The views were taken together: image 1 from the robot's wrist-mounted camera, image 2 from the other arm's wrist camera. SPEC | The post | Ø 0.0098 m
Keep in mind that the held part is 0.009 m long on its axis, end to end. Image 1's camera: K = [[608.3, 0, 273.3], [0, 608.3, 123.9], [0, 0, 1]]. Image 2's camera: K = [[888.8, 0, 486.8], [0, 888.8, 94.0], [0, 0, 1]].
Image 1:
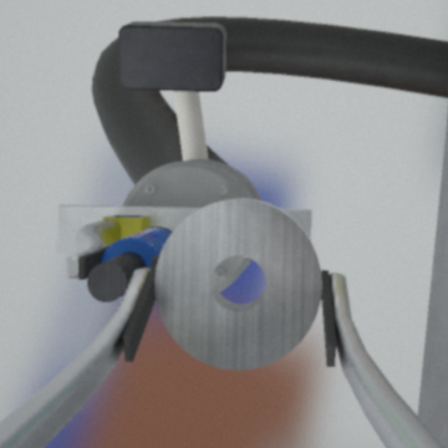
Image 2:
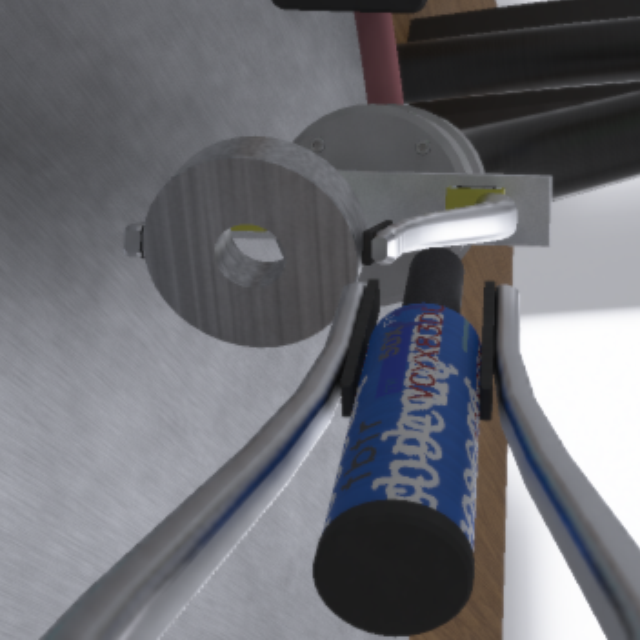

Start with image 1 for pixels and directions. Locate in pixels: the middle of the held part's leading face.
(241, 277)
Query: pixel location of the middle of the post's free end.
(106, 282)
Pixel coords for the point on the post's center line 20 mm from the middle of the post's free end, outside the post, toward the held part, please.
(81, 298)
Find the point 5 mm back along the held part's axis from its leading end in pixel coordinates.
(239, 280)
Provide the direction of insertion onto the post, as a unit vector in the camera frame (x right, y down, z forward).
[0.00, 0.09, 1.00]
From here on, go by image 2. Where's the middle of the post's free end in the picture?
(436, 271)
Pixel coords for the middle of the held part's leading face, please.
(250, 256)
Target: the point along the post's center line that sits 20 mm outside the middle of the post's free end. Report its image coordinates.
(444, 218)
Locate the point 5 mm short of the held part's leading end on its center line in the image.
(258, 242)
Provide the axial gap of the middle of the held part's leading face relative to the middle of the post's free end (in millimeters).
0.5 mm
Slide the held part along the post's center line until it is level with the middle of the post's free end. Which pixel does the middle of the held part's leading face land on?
(249, 258)
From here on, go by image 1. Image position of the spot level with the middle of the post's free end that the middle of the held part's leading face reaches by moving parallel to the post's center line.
(241, 277)
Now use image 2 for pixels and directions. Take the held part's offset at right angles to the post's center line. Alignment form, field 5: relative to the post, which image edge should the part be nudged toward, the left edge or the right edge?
Right edge
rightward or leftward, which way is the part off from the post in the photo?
leftward
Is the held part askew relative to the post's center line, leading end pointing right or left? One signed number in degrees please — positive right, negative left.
-1
